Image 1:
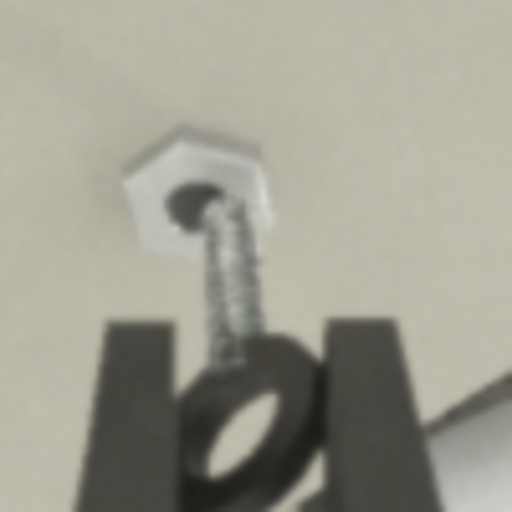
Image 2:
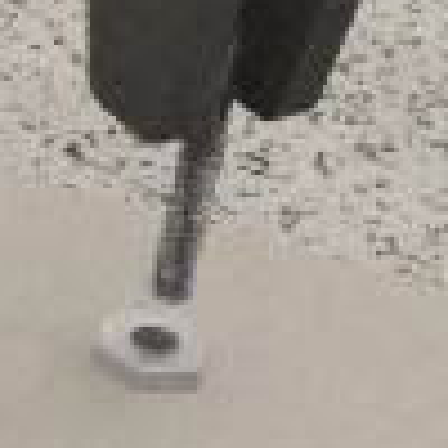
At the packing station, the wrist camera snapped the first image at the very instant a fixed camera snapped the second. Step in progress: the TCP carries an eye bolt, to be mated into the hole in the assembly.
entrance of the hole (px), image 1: [197, 208]
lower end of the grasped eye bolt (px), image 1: [231, 215]
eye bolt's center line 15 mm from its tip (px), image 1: [238, 365]
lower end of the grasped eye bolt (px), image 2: [169, 293]
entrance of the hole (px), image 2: [154, 338]
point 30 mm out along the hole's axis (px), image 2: [216, 34]
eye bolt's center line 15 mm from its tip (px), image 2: [203, 146]
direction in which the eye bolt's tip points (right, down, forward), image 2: [-0.17, 0.77, 0.61]
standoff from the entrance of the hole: 3.1 mm
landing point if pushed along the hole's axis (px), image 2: [163, 323]
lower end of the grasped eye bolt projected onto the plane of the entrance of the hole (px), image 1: [230, 188]
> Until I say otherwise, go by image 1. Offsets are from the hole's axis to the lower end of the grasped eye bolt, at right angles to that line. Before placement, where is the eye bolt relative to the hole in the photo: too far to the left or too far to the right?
It's too far to the right.
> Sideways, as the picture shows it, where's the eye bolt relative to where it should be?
Too far right
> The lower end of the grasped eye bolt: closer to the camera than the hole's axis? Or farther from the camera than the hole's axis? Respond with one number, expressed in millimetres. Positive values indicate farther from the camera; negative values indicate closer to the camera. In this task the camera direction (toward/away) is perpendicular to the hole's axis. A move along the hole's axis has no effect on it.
-1.8
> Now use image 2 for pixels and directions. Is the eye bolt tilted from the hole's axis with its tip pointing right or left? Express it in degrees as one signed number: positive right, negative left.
-1
